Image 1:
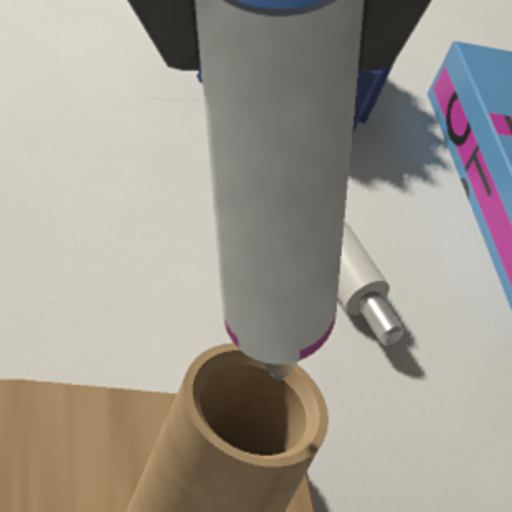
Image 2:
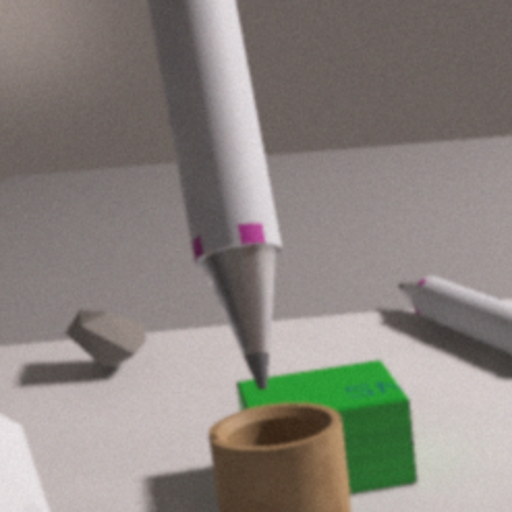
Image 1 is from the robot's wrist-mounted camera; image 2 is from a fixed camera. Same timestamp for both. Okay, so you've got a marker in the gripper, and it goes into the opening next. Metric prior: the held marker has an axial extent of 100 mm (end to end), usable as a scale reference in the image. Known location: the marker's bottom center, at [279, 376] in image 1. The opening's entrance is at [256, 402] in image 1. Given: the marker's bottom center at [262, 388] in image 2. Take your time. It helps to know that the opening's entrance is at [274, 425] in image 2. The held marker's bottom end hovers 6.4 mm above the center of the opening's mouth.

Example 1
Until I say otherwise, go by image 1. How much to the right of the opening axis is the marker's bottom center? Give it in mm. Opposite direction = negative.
+1.2
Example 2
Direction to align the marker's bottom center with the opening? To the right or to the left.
left
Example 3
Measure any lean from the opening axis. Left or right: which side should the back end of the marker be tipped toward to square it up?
Right
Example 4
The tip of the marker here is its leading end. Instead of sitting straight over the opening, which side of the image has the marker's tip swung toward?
Right
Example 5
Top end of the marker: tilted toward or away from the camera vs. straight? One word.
toward
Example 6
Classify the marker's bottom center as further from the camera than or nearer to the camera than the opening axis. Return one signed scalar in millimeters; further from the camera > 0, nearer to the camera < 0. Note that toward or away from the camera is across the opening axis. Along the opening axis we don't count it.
-0.1
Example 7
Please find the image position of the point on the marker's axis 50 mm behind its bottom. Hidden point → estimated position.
[279, 194]
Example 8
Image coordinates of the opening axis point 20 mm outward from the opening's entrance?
[305, 302]
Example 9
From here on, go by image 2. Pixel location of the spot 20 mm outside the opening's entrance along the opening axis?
[258, 302]
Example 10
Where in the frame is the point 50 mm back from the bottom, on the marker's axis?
[206, 83]
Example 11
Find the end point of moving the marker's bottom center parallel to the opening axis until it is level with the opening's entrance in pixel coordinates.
[267, 427]
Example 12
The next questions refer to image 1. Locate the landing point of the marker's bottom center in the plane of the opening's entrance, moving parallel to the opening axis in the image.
[264, 406]
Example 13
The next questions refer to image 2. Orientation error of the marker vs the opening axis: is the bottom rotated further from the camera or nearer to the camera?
nearer
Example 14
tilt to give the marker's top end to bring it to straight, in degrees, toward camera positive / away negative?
+27°
